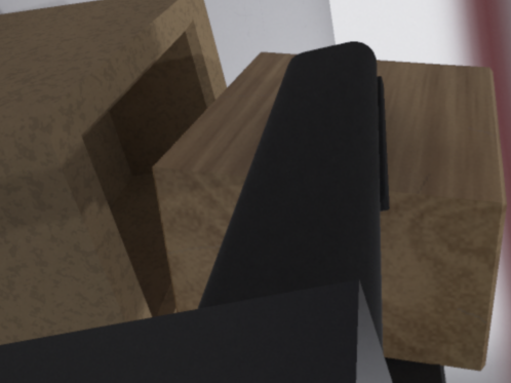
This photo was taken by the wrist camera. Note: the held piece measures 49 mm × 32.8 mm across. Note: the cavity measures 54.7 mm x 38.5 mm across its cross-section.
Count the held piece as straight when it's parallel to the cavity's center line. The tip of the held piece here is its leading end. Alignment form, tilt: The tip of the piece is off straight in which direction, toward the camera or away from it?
The tip is off straight by 3.9° away from the camera.
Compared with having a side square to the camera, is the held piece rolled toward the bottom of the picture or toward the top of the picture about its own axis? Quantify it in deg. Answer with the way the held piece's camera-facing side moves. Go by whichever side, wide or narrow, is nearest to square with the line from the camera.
Down, 34.8°
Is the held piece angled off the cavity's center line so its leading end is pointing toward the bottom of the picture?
No
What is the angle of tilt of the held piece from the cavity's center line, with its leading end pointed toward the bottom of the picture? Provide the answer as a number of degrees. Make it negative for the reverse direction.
-12.1
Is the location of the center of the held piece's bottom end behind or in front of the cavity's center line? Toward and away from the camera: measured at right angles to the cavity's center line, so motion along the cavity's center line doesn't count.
In front
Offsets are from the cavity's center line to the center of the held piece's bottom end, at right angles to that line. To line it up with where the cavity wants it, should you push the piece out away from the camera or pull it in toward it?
Push out
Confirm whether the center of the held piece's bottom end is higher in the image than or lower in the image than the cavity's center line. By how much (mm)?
Lower, 4.1 mm
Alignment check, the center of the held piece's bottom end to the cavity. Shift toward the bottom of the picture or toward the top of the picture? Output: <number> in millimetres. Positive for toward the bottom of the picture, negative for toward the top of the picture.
-4.1
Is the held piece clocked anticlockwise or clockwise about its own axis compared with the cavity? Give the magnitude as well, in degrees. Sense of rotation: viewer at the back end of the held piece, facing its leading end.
0.0°
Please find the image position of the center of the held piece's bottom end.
(222, 170)
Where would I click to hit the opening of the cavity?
(180, 155)
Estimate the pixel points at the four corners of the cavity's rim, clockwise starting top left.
(193, 29), (230, 164), (162, 325), (91, 140)
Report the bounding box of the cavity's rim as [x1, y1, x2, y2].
[91, 29, 230, 325]
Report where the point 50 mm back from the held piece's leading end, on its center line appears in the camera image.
(474, 195)
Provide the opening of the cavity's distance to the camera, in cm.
12.6 cm
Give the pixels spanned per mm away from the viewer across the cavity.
1.9
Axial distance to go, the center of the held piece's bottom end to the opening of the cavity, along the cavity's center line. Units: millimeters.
10.5 mm
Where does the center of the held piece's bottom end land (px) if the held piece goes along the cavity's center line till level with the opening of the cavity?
(172, 176)
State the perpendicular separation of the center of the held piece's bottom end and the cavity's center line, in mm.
6.2 mm
